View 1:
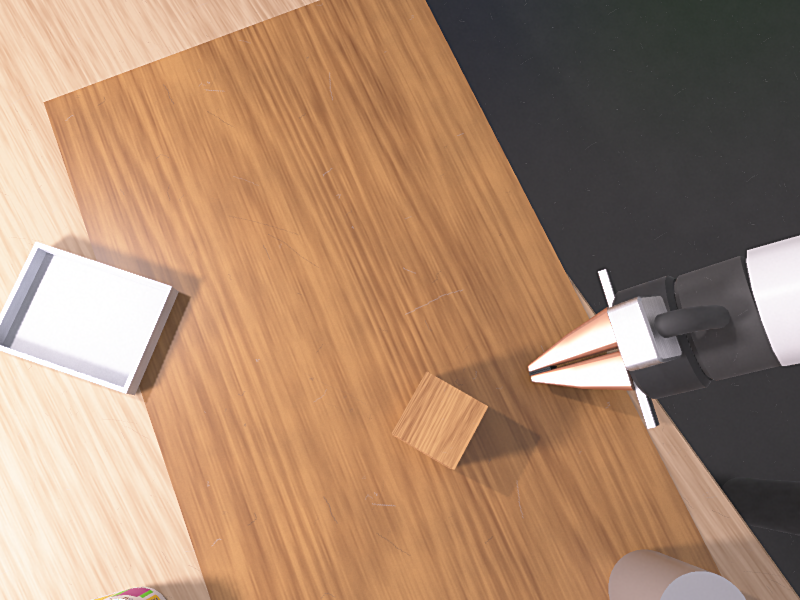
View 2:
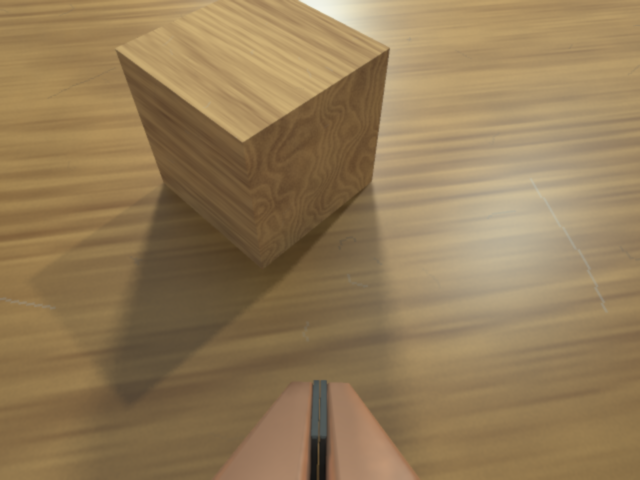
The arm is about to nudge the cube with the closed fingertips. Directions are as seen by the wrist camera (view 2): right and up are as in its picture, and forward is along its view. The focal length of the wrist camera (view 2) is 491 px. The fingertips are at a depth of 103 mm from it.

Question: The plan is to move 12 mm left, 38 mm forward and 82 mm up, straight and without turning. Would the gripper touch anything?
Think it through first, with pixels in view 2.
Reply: Path of the gripper's tip: (319, 407) to (276, 76)
Height above the table: 15 mm to 33 mm
After 46 mm, a finger hits the cube at (269, 188).
Answer: Yes

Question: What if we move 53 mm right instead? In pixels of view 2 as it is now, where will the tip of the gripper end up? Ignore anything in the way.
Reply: (570, 407)

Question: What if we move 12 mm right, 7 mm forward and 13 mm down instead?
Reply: (374, 455)
